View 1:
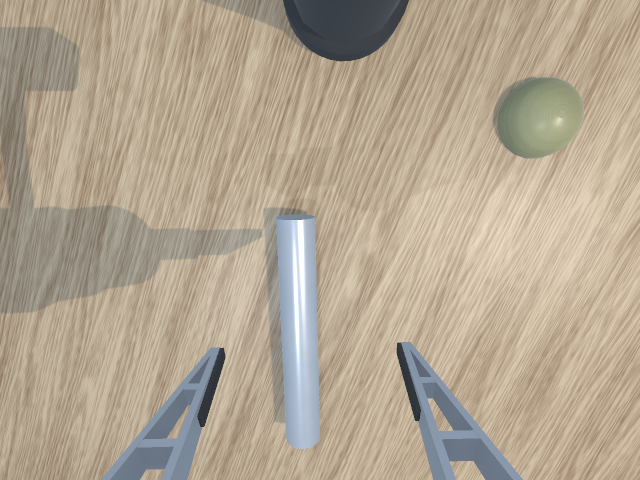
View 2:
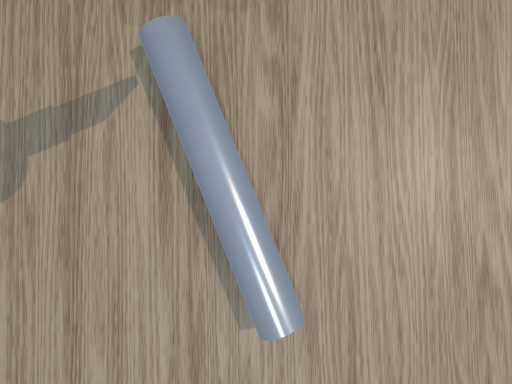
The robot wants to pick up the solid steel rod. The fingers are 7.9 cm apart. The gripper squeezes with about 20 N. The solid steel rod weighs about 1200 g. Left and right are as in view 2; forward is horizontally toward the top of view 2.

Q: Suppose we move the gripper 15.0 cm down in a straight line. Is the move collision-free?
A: No
